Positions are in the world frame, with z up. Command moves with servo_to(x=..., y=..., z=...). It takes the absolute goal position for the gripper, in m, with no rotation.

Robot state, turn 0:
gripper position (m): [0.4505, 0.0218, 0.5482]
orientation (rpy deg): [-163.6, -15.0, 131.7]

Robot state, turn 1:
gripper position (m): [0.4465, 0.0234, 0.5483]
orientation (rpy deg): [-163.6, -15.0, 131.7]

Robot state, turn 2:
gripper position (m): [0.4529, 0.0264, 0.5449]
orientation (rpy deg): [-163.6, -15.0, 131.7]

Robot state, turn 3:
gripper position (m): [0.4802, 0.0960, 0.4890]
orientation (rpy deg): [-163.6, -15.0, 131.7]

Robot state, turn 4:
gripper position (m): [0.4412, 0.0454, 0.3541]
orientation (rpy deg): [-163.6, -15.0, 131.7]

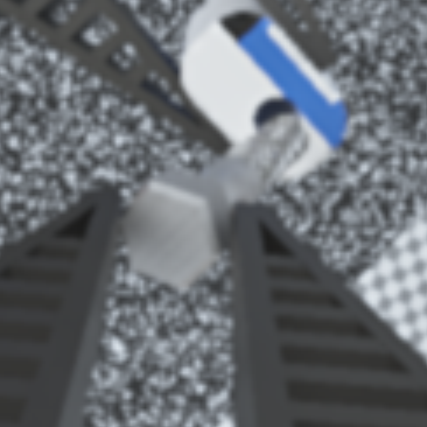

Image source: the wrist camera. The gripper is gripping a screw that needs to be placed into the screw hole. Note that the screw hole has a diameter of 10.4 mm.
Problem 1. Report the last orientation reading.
[-163.6, -15.0, 131.7]
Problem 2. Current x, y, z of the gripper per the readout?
[0.4412, 0.0454, 0.3541]
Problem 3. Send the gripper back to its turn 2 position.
servo_to(x=0.4529, y=0.0264, z=0.5449)
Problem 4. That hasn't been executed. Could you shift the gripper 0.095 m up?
servo_to(x=0.4412, y=0.0454, z=0.4491)
